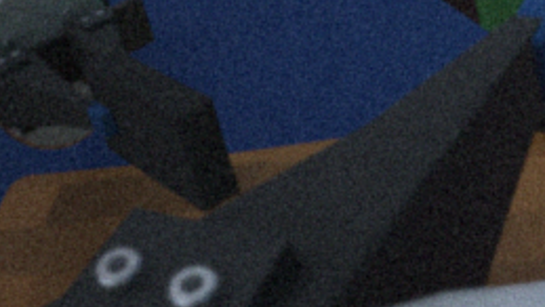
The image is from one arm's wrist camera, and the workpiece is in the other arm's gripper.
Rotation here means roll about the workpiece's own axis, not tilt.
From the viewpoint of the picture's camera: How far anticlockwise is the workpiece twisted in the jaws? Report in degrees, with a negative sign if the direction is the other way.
-4
